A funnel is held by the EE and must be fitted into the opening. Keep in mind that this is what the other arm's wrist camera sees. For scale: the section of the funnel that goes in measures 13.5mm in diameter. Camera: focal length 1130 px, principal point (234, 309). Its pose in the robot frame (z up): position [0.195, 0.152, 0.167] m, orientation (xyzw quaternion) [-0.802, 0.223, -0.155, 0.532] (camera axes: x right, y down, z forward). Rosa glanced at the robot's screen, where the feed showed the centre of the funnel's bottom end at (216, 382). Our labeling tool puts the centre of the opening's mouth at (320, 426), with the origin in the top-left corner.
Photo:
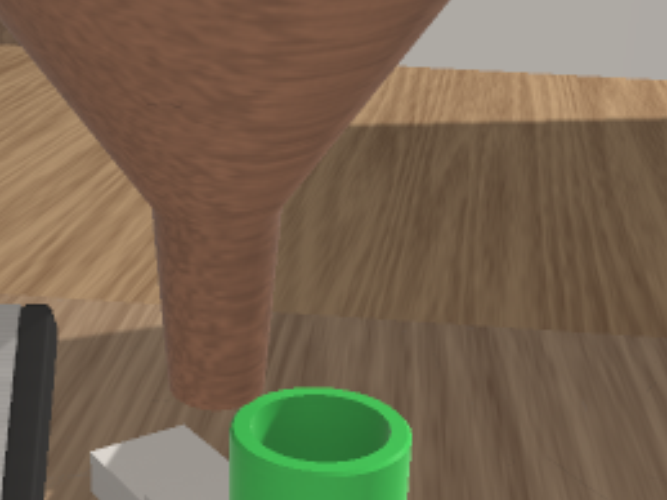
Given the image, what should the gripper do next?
Tilt the funnel's top 8 deg away from the camera, pivoting on its lower end. Move the funnel 11.7 mm right and 2.7 mm toward the camera. Then slide it straight in.
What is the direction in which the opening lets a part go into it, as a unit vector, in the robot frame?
[0.00, 0.00, -1.00]
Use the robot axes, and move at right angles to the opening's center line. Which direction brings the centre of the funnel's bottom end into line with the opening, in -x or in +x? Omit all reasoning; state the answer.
+x
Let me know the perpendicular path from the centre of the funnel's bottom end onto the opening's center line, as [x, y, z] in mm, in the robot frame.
[8.3, -8.7, 0.0]
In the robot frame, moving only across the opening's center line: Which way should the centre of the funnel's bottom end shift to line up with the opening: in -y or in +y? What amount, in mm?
-y, 8.7 mm
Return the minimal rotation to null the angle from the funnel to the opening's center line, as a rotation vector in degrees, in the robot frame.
[-7, 4, 0]
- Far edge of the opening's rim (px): (318, 394)
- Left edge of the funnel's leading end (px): (168, 381)
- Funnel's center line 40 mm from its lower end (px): (216, 31)
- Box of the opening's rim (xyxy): [250, 394, 390, 462]
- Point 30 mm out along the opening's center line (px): (332, 164)
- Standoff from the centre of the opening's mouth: 3.8 mm
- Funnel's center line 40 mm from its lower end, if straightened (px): (218, 19)
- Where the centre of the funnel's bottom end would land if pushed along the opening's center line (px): (216, 412)
